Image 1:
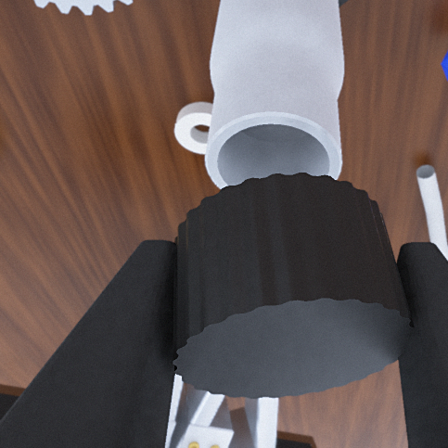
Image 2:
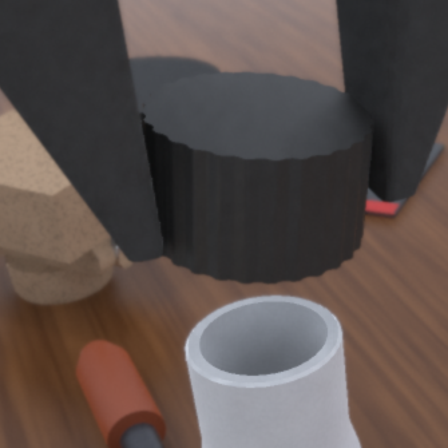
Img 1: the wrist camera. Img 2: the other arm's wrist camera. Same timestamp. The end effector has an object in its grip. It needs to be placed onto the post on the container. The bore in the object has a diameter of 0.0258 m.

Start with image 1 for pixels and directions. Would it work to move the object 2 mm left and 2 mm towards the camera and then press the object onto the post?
No. That move goes the wrong way. Swing the object's rear end 7.5° left and 2.7° towards the camera, pivoting on its leading end. Shift the object 2 mm left and 2 mm away from the camera. Then slide it straight on.
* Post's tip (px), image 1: [273, 166]
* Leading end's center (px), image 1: [281, 240]
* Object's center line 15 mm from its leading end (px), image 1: [293, 333]
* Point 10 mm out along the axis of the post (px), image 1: [272, 209]
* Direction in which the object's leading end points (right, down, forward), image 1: [-0.13, -0.77, 0.62]
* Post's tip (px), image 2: [264, 336]
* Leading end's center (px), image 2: [256, 227]
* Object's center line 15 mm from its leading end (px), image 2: [259, 133]
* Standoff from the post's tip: 18 mm
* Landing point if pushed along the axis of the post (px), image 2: [269, 326]
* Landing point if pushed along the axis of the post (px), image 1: [283, 157]

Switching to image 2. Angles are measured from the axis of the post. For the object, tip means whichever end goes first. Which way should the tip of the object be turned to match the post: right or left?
Right

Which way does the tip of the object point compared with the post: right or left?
Left
